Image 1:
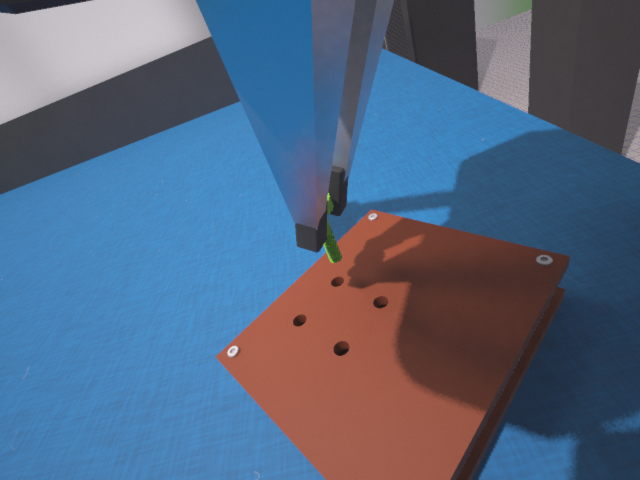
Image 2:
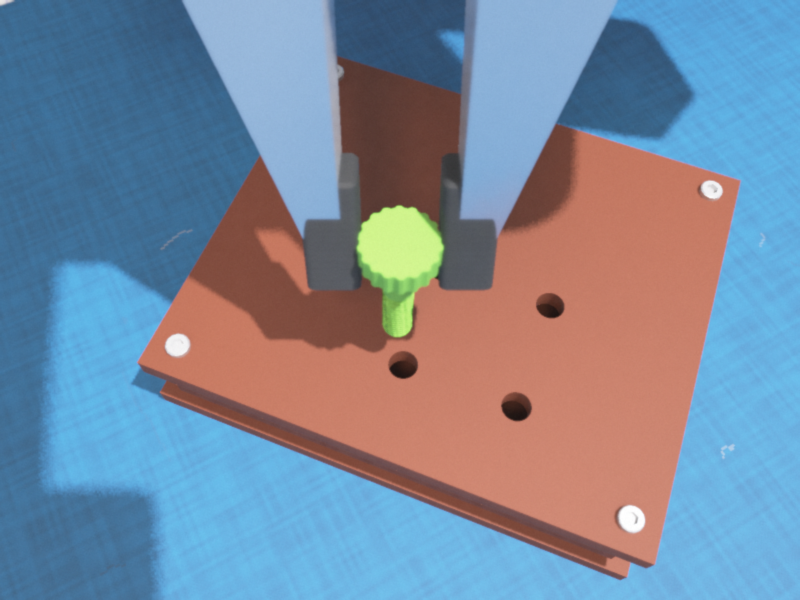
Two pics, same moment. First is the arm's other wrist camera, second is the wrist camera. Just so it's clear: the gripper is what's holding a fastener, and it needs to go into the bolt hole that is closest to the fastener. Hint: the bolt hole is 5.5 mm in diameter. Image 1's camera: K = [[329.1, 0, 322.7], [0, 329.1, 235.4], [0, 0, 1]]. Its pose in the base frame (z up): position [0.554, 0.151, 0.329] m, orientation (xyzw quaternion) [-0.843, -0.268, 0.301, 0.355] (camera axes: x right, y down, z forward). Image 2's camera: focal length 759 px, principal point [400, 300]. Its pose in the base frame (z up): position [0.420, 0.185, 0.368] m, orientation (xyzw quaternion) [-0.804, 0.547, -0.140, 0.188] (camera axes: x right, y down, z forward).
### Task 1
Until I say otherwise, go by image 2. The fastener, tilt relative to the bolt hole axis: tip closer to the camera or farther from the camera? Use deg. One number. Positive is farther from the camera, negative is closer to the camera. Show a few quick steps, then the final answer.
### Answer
If it were straight, the fastener would be seen about 25° from end-on
It's seen about 25° from end-on
Its back end leans 25 - 25 = 0°
Answer: 0
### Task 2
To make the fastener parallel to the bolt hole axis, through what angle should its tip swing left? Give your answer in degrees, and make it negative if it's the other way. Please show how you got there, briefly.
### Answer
Tip at [397, 324]
20 mm back along its center line: [399, 266]
If it were straight, that would be at [399, 266]
The difference has a component of 0.0 px left
At about 6.81 px/mm, that's 0.0 / 6.81 = 0.0 mm
Its back end leans asin(0.0 / 20) = 0° that way
Answer: 0
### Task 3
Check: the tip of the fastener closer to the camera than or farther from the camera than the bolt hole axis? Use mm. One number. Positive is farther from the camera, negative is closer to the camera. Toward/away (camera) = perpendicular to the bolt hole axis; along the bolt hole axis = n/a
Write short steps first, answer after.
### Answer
Image 2: tip at [397, 324], bolt hole at [403, 364]
Image 1: tip at [336, 258], bolt hole at [337, 281]
Let g be the gap along the axis, d the offset away from image 2's camera, and s the offset to the right in image 2
s ≈ -1.4 mm
In image 2 it looks 6.8 mm out along the axis: 0.38 g + 0.93 d + 0.01 s = 6.8
In image 1 it looks 8.0 mm out along the axis: 0.73 g - 0.44 d - 0.52 s = 8.0
Solving: g = 11.5 mm, d = 2.6 mm
Answer: 2.6
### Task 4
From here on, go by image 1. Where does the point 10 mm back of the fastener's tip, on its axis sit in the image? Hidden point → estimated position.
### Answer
[328, 238]
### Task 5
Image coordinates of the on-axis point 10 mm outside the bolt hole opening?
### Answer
[329, 263]
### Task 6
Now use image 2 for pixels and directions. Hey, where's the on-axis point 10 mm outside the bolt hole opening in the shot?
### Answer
[404, 342]
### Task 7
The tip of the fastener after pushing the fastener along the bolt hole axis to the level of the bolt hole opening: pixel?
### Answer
[396, 350]
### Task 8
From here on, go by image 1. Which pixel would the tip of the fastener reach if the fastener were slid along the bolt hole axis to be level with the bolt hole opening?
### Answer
[344, 279]
